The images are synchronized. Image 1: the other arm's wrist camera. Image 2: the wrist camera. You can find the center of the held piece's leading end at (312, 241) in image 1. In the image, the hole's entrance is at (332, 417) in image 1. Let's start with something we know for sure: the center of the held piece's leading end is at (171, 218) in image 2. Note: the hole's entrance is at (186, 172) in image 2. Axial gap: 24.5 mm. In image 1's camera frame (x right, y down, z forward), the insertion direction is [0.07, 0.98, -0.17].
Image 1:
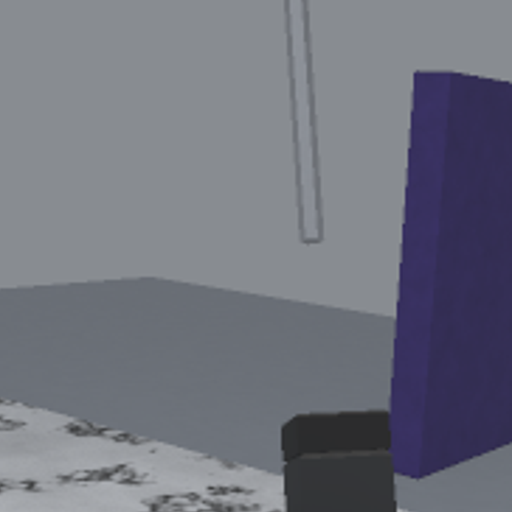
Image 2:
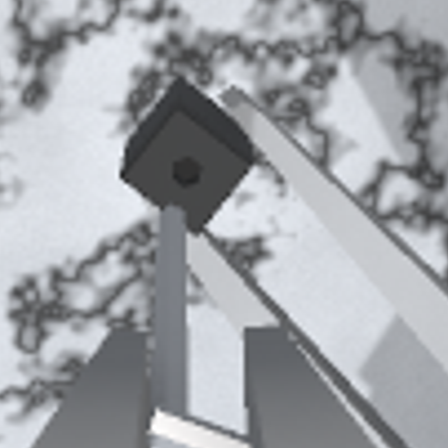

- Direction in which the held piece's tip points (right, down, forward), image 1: [0.07, 0.99, -0.15]
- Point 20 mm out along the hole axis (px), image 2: (185, 209)
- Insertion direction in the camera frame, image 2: [-0.01, -0.17, 0.99]
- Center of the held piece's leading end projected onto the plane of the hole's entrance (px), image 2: (174, 171)
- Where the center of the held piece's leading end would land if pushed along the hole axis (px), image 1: (324, 418)

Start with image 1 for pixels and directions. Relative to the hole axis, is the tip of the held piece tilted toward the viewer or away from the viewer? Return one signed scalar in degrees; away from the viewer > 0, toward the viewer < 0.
1

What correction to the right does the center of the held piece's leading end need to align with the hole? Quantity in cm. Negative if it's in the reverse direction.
0.1

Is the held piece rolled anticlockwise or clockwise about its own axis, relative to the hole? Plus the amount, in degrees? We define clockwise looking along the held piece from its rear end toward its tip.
Hard to tell from this view: probably between 9° anticlockwise and 49° anticlockwise. I'd look again from closer, or from another side.

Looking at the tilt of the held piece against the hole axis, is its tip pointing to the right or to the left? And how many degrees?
0°
